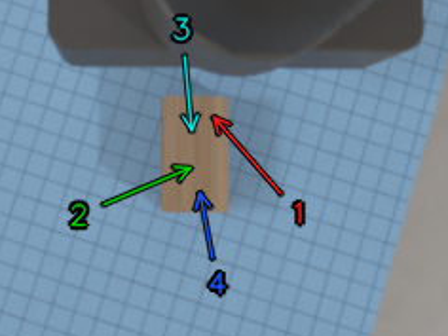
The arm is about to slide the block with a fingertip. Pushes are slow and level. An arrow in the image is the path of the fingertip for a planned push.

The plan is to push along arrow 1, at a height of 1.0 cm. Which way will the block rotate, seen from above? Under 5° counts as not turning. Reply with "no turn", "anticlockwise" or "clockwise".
anticlockwise
